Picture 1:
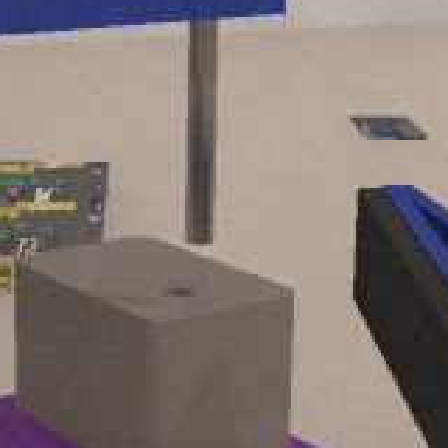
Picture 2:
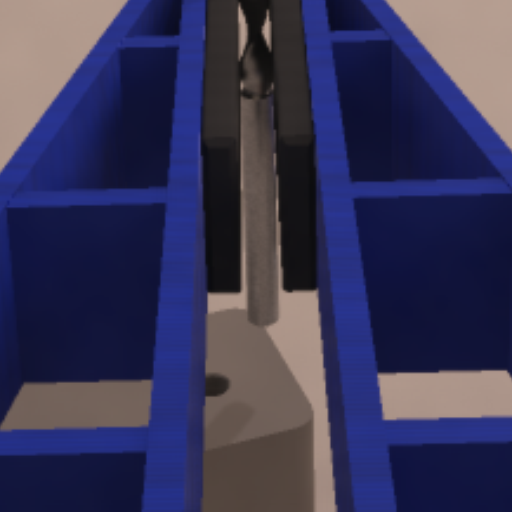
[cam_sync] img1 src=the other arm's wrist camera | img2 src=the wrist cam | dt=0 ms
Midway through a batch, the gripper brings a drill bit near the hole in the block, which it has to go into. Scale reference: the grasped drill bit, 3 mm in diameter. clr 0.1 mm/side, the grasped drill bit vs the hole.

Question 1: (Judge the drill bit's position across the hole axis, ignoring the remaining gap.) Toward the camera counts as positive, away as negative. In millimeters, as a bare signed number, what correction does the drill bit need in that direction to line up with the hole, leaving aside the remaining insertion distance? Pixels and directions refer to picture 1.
-4.6
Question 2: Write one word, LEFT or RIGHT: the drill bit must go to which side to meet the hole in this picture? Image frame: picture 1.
LEFT
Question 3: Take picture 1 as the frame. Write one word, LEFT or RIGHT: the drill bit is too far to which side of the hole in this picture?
RIGHT
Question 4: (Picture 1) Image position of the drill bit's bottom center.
(199, 242)
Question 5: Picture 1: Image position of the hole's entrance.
(177, 291)
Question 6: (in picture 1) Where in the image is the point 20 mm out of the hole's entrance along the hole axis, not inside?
(181, 106)
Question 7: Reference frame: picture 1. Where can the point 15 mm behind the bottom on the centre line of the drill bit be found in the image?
(202, 97)
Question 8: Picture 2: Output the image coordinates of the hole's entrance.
(211, 384)
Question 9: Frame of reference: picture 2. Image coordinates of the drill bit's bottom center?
(263, 319)
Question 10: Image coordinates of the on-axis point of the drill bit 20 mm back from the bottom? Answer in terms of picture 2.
(257, 126)
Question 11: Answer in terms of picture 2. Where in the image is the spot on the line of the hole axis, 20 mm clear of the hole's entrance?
(203, 197)
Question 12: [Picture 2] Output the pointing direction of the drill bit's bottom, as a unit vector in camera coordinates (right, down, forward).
[0.03, 0.95, 0.32]
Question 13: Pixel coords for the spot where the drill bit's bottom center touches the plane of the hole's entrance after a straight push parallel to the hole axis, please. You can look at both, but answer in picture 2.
(265, 380)
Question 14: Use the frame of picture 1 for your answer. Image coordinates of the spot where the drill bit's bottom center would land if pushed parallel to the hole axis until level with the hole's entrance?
(197, 305)
